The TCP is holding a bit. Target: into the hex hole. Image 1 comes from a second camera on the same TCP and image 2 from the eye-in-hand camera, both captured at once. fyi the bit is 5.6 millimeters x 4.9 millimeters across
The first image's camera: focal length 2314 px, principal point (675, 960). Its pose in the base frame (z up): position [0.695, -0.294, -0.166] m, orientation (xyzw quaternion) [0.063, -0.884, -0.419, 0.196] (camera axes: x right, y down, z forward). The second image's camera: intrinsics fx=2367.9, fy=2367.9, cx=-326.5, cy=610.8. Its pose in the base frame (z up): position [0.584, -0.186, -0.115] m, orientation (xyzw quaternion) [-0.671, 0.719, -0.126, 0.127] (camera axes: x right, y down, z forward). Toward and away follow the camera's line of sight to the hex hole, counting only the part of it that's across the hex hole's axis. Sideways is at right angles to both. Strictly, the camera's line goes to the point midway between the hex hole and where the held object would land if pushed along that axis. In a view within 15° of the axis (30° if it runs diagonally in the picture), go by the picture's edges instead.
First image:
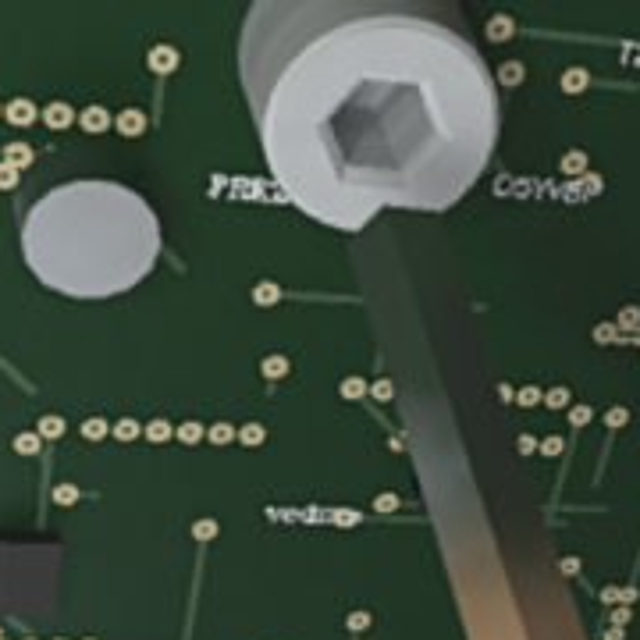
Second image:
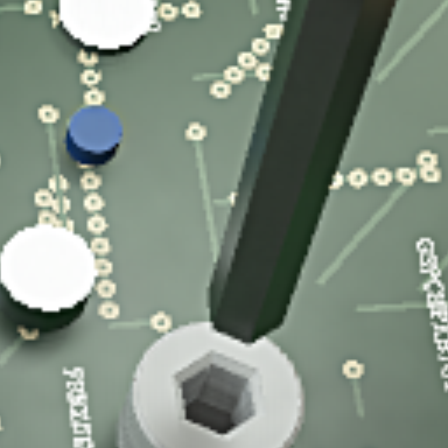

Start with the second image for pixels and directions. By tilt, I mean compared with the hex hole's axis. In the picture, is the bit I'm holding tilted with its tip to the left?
No
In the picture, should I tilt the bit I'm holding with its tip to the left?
Yes
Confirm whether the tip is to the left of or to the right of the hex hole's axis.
left
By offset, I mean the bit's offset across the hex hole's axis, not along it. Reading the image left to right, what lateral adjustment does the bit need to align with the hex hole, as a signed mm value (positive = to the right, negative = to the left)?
+1 mm
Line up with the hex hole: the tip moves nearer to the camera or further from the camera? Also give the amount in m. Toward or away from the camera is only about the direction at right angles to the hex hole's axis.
0.001 m nearer
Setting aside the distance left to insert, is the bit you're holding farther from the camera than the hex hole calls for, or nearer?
Farther
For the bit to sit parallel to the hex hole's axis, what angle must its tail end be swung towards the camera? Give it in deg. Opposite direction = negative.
-2
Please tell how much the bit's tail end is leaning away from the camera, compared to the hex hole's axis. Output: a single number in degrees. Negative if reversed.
-2
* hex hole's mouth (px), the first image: (384, 132)
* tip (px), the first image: (397, 243)
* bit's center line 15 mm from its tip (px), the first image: (465, 448)
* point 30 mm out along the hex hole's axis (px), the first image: (529, 499)
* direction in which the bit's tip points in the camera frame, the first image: [-0.27, -0.80, 0.53]
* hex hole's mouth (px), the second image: (219, 395)
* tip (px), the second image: (244, 311)
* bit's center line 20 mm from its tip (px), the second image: (291, 162)
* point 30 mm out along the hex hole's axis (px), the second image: (316, 184)
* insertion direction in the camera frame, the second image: [0.01, 0.35, 0.94]
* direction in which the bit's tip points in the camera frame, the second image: [0.08, 0.35, 0.93]
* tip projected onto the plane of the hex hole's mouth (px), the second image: (215, 375)
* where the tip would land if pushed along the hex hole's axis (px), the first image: (354, 130)
